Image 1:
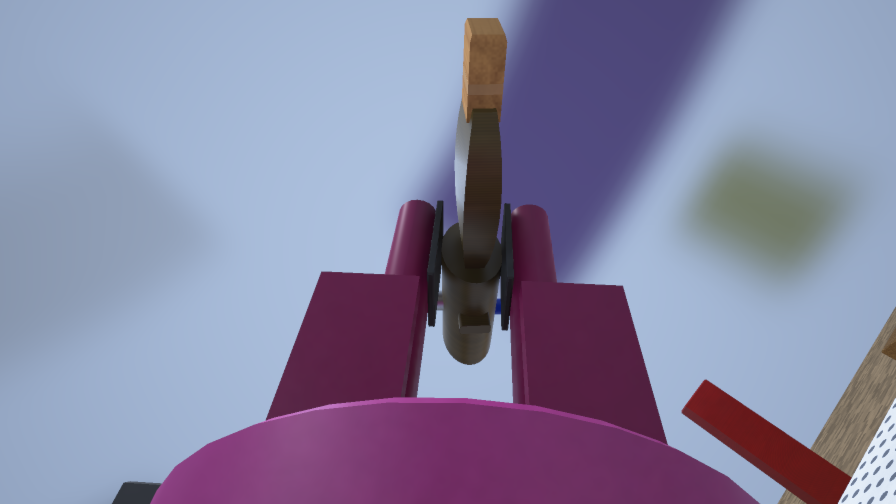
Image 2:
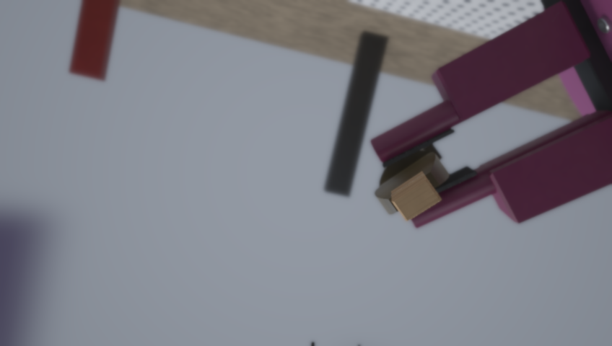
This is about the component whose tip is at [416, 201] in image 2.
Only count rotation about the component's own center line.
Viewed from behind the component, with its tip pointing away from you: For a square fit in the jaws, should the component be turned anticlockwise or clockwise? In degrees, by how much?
Anticlockwise, 7 degrees

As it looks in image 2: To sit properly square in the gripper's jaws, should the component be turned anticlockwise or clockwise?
Clockwise
